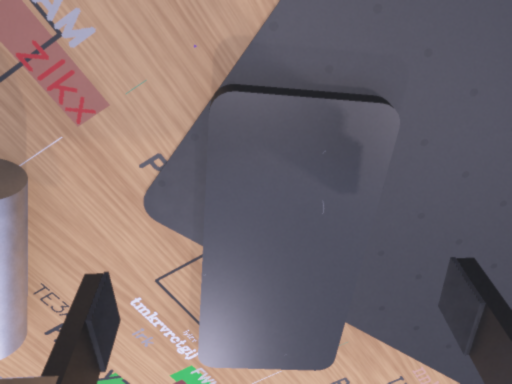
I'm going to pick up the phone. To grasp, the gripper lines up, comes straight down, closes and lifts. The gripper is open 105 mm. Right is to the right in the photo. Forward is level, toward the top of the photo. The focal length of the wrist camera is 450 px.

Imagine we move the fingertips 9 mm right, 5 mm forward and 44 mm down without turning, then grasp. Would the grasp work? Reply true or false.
false

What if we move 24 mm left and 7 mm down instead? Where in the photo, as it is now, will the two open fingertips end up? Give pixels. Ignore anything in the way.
[47, 282] and [364, 268]

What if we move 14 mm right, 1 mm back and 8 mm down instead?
[164, 280] and [475, 266]

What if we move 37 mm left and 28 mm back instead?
[21, 359] and [323, 345]
